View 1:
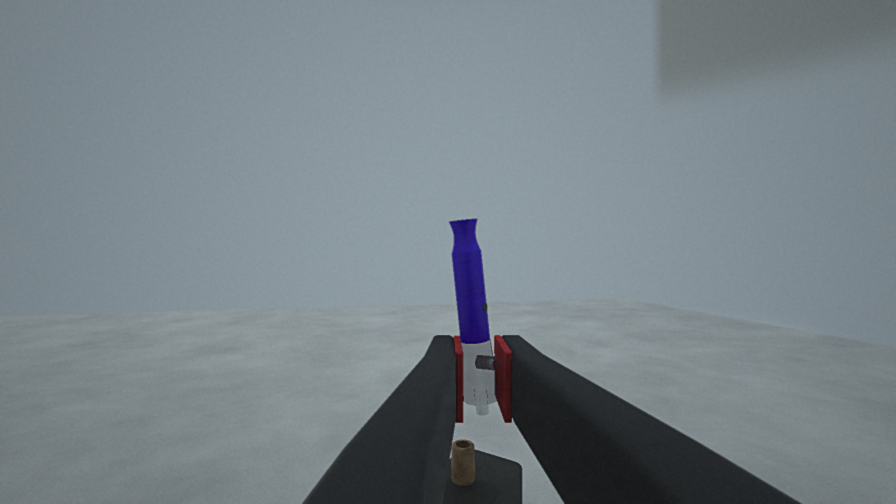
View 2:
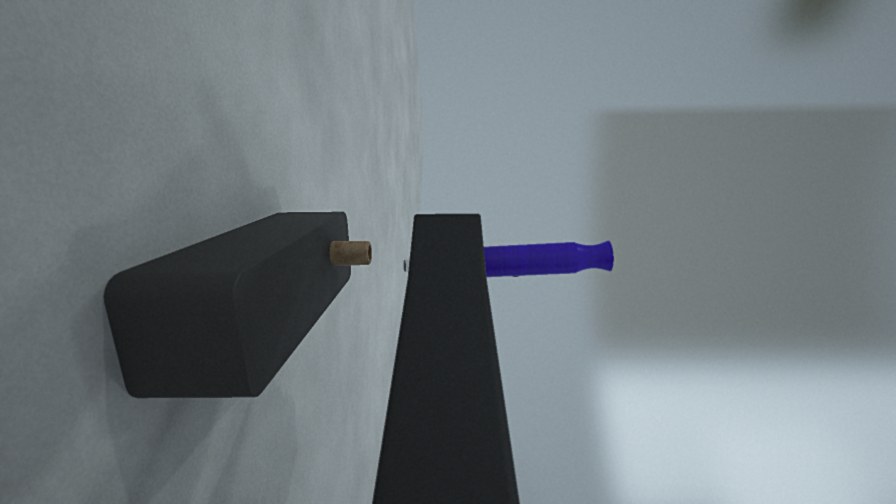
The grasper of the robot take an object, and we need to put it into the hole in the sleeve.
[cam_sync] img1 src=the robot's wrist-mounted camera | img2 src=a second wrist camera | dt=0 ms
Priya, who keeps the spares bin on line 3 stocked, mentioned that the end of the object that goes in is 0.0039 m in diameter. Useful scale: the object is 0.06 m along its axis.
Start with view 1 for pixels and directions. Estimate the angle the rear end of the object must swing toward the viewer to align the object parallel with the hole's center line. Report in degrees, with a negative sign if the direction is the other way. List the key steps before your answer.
If it were straight, the object would be seen about 68° from end-on
It's seen about 66° from end-on
Its rear end leans 68 - 66 = 2° toward the viewer, so its leading end points away from the viewer
Answer: -2
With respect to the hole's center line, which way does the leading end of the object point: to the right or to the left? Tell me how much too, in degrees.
6° right
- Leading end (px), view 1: [482, 412]
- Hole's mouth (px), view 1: [463, 444]
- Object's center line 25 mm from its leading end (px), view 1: [474, 333]
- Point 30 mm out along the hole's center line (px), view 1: [462, 347]
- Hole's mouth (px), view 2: [369, 252]
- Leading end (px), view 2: [404, 265]
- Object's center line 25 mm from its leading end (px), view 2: [487, 261]
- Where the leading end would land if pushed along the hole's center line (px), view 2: [373, 266]
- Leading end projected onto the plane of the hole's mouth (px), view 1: [482, 443]
